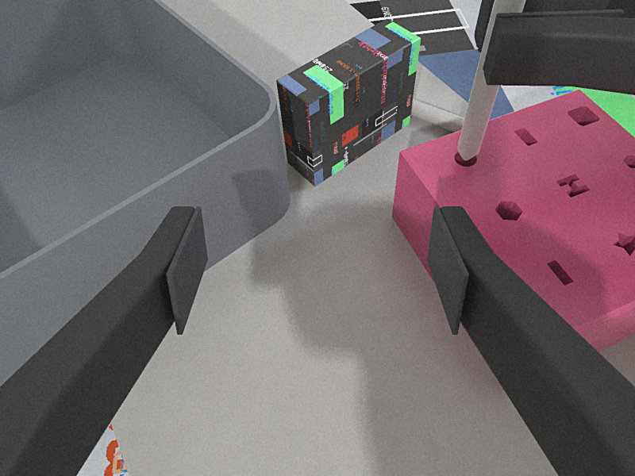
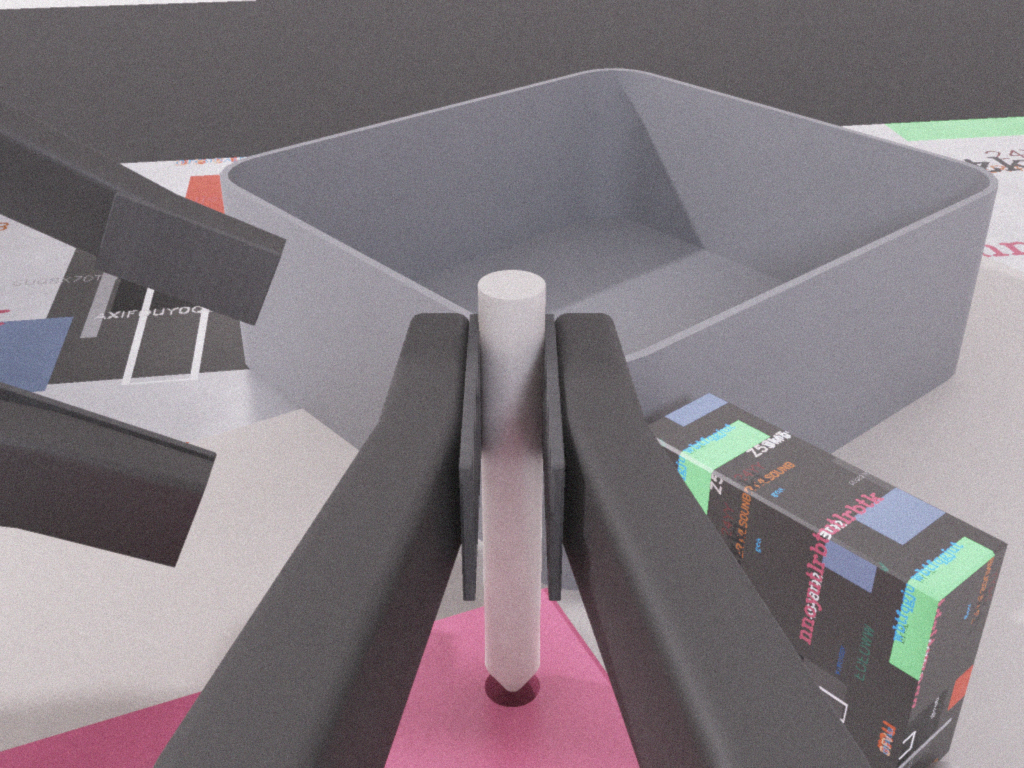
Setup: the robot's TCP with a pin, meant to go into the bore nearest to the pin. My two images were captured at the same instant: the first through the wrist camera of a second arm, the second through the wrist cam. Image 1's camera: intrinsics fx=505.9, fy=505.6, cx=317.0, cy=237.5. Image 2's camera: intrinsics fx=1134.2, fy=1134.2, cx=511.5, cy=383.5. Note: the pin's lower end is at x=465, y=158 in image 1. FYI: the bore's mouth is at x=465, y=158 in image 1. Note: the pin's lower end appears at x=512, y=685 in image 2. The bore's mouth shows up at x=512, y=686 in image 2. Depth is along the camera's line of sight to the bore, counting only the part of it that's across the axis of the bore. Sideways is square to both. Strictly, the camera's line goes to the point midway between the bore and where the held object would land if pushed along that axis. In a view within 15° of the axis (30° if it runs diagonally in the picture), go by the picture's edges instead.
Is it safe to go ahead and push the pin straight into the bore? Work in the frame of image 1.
Yes. It's lined up and straight, so guide it straight in.
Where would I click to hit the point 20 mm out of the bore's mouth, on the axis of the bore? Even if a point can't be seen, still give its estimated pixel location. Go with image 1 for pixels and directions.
x=475, y=122
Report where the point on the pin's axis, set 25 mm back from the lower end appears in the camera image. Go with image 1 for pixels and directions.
x=478, y=112
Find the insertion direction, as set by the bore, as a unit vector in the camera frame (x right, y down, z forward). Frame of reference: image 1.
[0.05, 0.57, 0.82]
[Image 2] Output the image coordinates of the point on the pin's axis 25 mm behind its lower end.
x=512, y=570
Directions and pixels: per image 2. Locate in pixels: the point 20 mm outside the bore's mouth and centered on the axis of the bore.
x=512, y=595
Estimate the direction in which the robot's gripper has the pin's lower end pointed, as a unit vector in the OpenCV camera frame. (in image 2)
[0.00, 0.86, 0.52]
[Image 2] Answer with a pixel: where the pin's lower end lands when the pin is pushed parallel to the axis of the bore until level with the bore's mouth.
x=512, y=686
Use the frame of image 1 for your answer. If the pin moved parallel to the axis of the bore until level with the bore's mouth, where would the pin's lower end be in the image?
x=465, y=158
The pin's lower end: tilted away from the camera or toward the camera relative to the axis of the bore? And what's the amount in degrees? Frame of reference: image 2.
0.2 degrees away
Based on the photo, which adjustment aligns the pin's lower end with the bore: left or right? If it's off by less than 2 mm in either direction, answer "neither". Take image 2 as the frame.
neither
